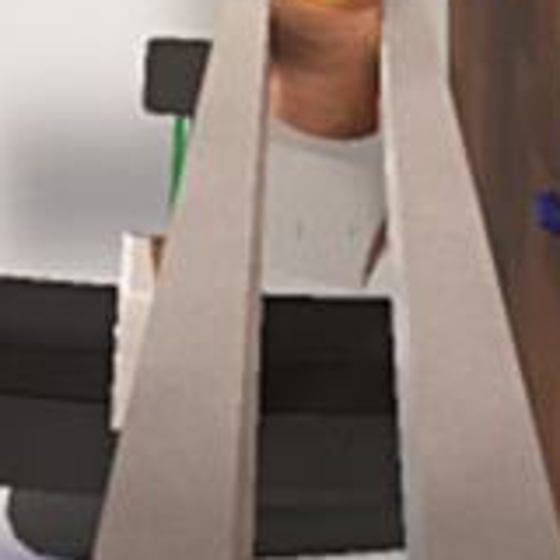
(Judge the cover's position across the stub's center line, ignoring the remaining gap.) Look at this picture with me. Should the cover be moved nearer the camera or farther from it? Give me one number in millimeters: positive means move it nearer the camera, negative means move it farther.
-6 mm
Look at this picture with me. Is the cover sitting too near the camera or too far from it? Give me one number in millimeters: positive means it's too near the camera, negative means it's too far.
+6 mm
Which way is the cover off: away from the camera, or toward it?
toward
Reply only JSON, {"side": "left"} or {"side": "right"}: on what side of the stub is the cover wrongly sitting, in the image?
{"side": "right"}
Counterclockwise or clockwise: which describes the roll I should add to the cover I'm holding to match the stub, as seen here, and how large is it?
Counterclockwise, 20°.
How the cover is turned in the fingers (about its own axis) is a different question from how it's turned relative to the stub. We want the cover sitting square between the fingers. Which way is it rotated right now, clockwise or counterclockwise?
Right now it's rotated clockwise, by 20°.
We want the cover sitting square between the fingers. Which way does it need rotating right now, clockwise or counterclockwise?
It needs rotating counterclockwise, by 20°.
